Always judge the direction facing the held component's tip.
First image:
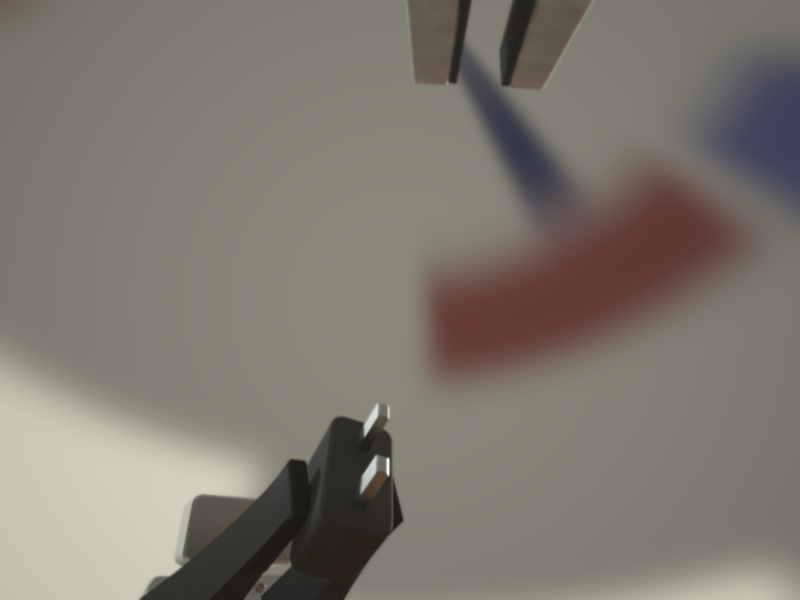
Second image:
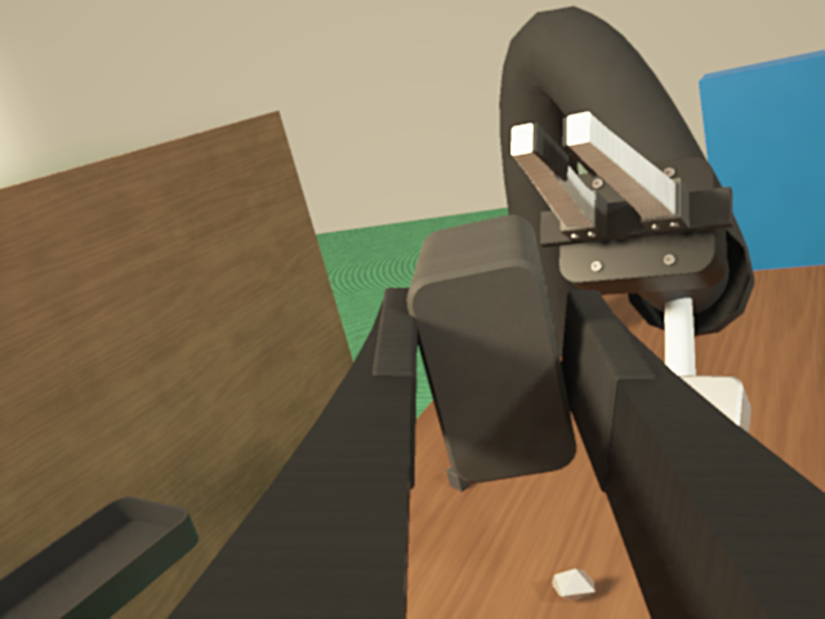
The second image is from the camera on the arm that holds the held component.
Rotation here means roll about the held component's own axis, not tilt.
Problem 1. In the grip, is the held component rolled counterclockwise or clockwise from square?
Clockwise
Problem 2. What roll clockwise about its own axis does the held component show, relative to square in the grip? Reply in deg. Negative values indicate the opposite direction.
15
